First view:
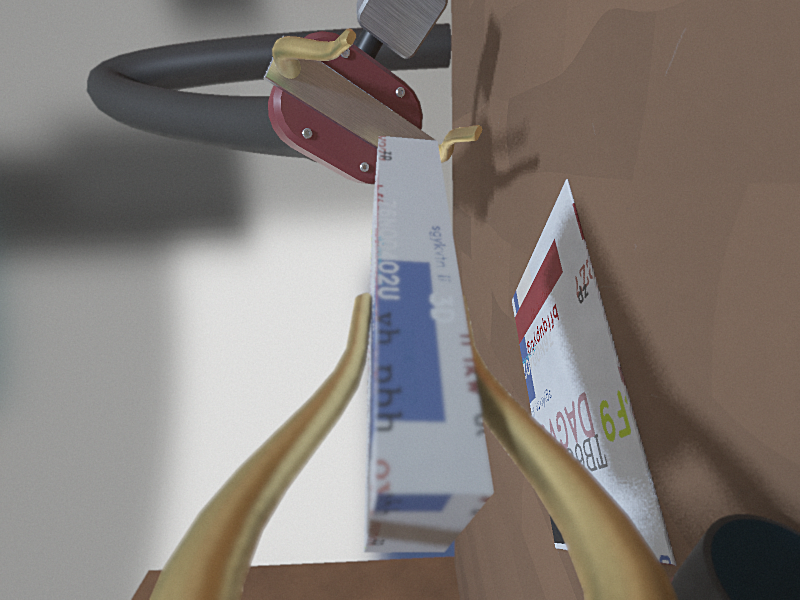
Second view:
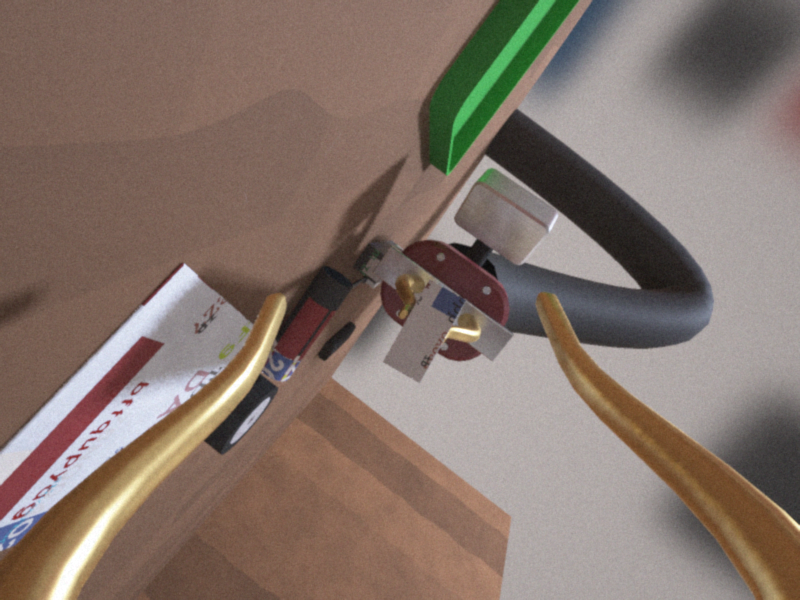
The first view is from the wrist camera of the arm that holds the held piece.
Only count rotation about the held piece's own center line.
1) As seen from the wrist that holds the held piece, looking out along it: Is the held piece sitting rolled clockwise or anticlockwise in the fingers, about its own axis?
Clockwise
